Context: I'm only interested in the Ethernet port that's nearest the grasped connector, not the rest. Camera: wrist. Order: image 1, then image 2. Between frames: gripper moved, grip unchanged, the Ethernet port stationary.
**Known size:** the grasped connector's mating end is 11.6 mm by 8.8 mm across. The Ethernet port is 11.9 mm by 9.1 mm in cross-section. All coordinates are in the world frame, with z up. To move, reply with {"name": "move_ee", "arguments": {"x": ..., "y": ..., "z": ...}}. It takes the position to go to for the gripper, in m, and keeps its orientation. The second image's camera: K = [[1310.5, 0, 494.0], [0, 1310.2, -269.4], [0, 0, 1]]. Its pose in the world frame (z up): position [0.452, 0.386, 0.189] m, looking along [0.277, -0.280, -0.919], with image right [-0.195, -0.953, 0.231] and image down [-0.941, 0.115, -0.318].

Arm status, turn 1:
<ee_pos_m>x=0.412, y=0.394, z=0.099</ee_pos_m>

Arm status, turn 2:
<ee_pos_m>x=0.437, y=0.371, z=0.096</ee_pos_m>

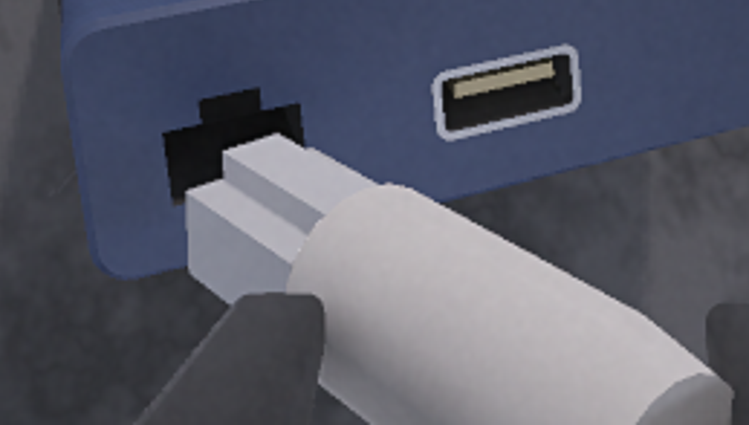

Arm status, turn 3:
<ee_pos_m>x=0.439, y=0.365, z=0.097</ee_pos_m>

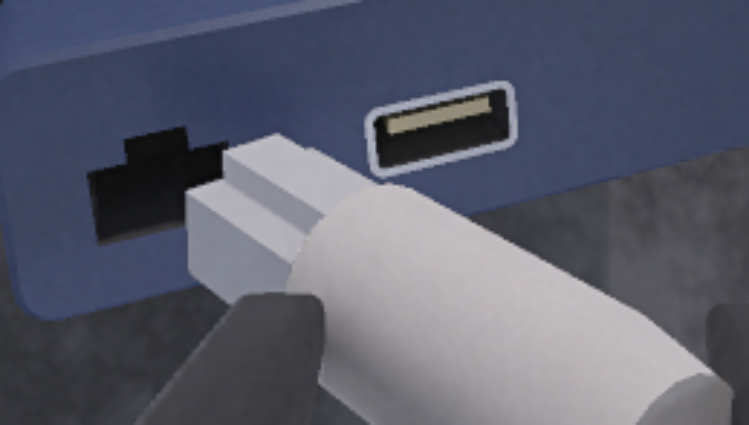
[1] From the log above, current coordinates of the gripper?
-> x=0.439, y=0.365, z=0.097

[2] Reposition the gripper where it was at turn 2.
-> {"name": "move_ee", "arguments": {"x": 0.437, "y": 0.371, "z": 0.096}}

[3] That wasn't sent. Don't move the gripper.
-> {"name": "move_ee", "arguments": {"x": 0.439, "y": 0.365, "z": 0.097}}
